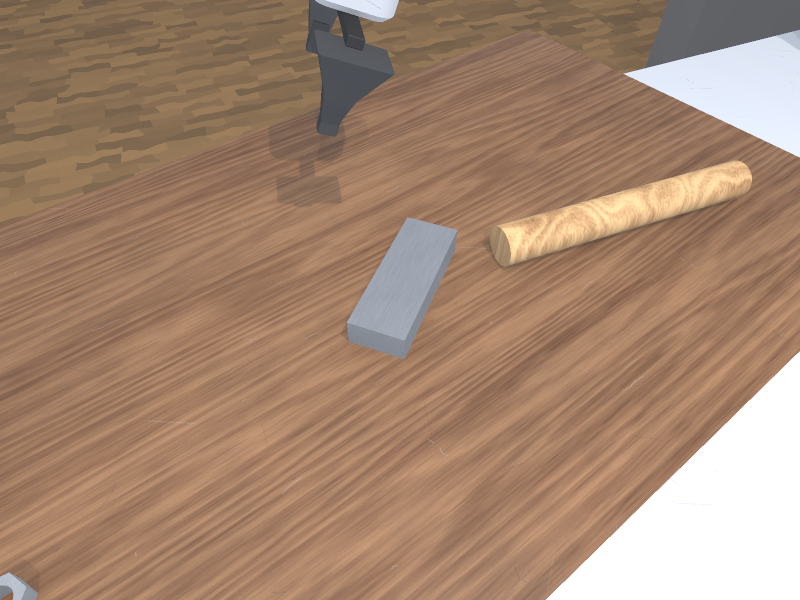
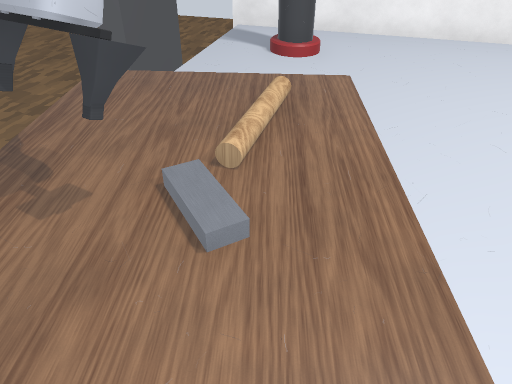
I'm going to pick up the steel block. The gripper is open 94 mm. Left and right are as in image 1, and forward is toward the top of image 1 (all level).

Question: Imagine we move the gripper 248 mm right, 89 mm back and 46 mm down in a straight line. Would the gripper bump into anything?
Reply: No.
